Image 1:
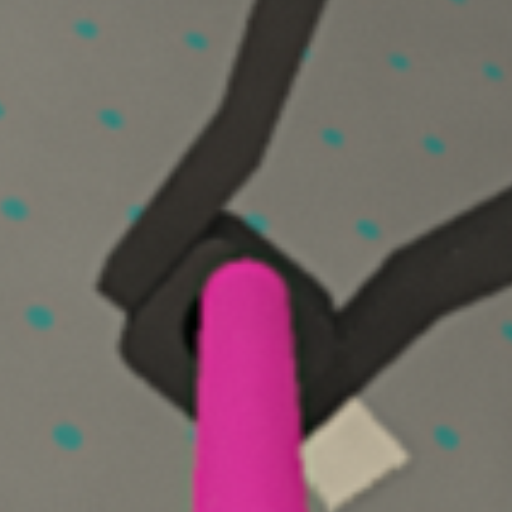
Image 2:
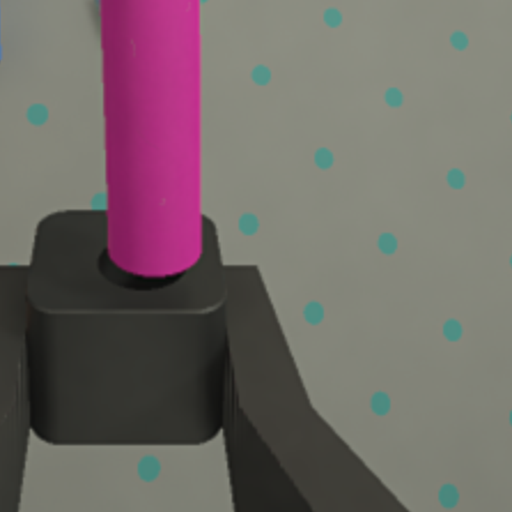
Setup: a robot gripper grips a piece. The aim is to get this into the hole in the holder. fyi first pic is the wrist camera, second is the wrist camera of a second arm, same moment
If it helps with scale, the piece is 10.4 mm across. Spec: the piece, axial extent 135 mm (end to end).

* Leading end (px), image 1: x=245, y=302
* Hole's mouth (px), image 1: x=224, y=329
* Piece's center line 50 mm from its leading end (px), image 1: x=248, y=450
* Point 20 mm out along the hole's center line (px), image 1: x=220, y=377
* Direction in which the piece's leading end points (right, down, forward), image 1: [-0.01, -0.20, 0.98]
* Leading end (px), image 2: x=154, y=248
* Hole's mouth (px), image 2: x=142, y=262
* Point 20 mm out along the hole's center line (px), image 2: x=143, y=109
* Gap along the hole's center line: 5.7 mm
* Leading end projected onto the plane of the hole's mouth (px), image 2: x=154, y=292
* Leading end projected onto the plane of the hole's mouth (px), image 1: x=245, y=289
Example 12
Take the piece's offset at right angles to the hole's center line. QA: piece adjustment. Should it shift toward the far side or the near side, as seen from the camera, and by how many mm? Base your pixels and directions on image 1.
Far side, 5.3 mm
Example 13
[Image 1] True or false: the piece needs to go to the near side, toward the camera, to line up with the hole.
False
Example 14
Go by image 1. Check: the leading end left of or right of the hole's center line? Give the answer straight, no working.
Right
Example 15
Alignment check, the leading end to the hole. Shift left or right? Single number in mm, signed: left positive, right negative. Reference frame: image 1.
2.5
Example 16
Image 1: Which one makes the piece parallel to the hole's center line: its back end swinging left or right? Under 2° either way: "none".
none
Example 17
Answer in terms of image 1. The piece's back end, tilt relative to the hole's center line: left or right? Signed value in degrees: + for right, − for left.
1
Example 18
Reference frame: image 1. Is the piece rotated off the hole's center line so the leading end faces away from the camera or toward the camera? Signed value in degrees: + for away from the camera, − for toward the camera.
-1
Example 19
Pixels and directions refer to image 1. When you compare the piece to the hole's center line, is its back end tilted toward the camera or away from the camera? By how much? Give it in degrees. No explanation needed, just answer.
Away, 1°
